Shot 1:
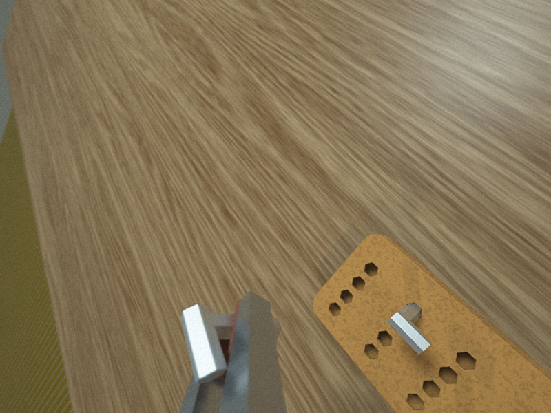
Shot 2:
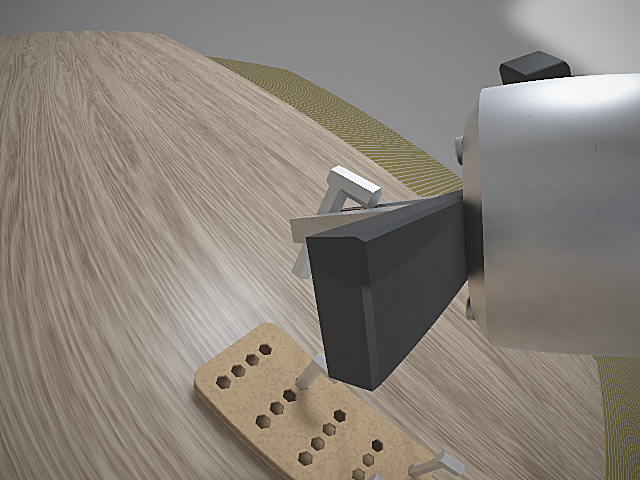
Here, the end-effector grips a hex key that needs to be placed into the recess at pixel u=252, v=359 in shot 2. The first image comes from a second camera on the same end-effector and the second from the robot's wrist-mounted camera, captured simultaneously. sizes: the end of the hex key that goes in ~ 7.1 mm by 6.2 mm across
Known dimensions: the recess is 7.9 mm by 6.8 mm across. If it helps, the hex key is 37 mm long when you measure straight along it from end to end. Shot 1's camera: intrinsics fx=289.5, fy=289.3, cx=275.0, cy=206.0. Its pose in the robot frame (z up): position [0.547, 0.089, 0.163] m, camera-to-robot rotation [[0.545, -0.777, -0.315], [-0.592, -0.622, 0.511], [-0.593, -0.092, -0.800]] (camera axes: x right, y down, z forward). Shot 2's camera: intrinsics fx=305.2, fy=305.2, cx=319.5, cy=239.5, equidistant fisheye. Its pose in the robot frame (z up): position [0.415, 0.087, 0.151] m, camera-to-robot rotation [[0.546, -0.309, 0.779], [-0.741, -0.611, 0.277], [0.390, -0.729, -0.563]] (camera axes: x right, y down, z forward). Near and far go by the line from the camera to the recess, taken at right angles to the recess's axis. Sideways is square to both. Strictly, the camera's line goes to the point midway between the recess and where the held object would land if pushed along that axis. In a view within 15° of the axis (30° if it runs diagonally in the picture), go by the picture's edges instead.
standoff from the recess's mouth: 74 mm
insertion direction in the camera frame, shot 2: [-0.39, 0.73, 0.56]
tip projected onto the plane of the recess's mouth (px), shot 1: (356, 294)
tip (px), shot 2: (300, 274)
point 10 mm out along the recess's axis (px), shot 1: (351, 285)
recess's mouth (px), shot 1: (358, 283)
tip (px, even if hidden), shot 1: (273, 328)
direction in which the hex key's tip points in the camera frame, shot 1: [0.53, 0.34, 0.77]
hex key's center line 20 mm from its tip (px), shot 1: (234, 326)
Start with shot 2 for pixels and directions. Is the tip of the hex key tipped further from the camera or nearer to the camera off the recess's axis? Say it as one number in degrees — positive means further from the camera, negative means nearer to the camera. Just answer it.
-15
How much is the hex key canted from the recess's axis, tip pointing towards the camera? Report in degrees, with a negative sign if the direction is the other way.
15
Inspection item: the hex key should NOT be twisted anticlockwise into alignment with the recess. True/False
False
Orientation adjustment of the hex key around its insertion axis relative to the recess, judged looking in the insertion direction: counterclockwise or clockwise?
counterclockwise
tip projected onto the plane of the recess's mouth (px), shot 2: (249, 369)
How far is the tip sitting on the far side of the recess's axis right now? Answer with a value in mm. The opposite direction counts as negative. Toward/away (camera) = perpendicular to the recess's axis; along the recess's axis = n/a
-6
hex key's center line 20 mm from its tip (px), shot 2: (324, 220)
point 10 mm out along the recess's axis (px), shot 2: (257, 350)
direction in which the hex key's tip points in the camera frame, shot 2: [-0.40, 0.85, 0.34]
